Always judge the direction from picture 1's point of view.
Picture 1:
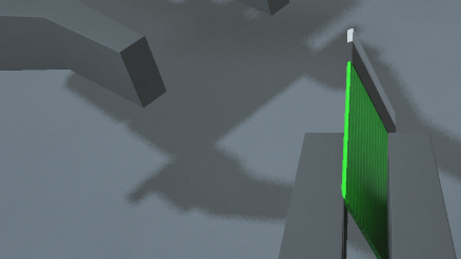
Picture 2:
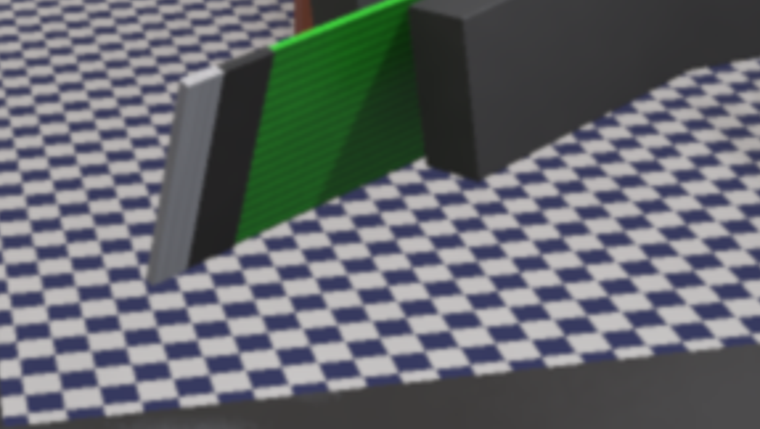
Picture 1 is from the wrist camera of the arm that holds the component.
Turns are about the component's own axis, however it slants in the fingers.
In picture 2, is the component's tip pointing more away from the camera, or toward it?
toward
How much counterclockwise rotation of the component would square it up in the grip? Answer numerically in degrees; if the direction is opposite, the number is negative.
-22
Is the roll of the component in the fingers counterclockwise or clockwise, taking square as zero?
counterclockwise
